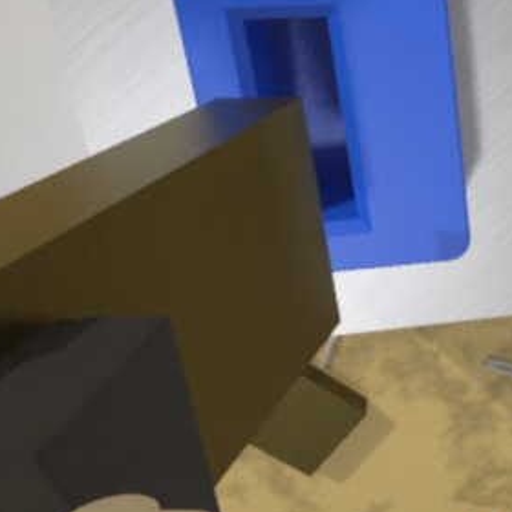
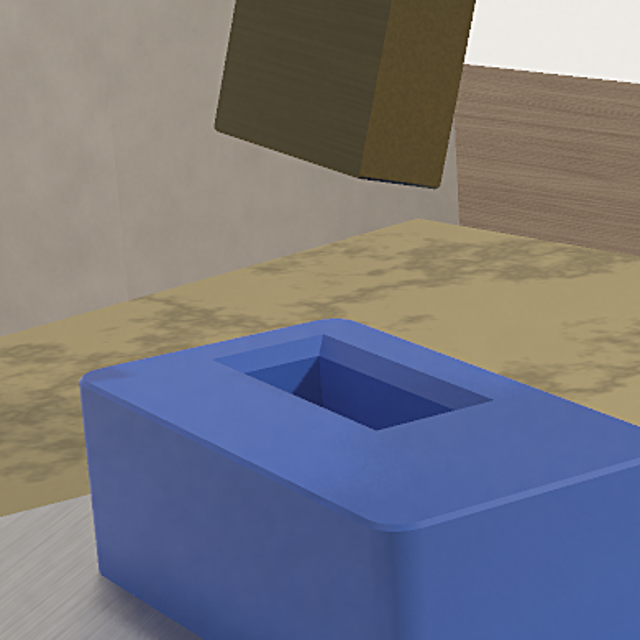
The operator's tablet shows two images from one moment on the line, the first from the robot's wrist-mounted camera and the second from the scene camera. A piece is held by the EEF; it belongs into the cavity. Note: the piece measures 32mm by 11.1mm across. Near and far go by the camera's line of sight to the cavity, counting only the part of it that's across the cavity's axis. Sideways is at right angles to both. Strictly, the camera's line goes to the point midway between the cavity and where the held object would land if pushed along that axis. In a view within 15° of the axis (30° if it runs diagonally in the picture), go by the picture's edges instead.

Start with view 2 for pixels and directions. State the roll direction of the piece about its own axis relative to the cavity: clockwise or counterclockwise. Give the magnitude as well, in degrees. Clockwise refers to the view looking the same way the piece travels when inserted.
0.5° counterclockwise

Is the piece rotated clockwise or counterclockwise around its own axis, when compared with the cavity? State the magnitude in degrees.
0.5° counterclockwise

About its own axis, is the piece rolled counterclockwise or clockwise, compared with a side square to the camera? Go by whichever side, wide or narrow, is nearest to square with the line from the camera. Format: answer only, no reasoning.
counterclockwise

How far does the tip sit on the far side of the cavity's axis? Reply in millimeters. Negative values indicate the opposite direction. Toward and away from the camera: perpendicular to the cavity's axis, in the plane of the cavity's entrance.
5.5

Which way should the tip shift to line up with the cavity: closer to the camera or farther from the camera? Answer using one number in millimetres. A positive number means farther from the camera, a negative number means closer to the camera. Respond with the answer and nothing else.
-5.5

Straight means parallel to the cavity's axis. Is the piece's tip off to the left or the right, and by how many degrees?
The left, 14.1°

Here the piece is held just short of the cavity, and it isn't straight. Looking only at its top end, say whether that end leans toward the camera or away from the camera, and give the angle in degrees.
Away from the camera, 6.7°

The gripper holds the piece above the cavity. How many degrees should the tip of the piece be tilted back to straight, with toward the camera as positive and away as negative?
-6.7°

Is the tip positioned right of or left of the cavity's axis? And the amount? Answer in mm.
1.3 mm left

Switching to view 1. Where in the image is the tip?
(282, 214)

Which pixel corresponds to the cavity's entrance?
(303, 128)

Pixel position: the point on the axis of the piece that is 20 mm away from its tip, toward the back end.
(218, 269)

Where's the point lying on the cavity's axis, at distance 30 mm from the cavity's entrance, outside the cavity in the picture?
(286, 187)

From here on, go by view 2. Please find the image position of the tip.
(322, 159)

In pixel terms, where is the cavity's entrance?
(347, 379)

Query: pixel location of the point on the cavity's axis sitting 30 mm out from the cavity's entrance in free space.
(331, 127)

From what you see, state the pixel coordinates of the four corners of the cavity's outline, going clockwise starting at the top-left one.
(233, 359), (318, 340), (470, 399), (381, 422)

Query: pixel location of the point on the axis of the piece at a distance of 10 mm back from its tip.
(338, 74)

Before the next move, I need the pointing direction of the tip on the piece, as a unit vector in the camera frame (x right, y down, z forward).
[-0.20, 0.96, 0.20]

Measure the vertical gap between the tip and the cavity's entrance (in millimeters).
25.2

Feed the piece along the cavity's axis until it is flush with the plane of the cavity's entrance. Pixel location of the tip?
(336, 366)

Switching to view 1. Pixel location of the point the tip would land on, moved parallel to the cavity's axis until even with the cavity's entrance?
(297, 162)

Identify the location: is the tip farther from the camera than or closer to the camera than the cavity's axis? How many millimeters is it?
5.6 mm farther

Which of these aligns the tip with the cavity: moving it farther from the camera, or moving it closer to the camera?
closer
